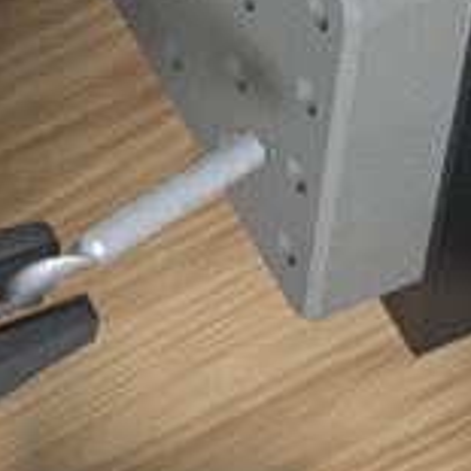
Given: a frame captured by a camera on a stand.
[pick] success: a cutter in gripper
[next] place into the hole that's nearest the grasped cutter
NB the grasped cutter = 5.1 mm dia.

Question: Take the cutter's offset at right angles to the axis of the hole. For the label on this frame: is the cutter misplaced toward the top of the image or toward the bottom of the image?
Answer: Bottom

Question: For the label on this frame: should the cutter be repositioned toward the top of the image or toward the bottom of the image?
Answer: Top

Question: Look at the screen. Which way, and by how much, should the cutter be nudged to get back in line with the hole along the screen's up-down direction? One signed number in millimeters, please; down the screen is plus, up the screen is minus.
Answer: -3 mm

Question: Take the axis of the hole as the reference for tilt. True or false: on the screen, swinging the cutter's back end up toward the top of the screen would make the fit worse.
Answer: False

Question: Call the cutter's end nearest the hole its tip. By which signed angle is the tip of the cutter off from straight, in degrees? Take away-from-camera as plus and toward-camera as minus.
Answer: +9°

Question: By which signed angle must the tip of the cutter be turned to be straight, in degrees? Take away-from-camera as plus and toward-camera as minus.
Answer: -9°
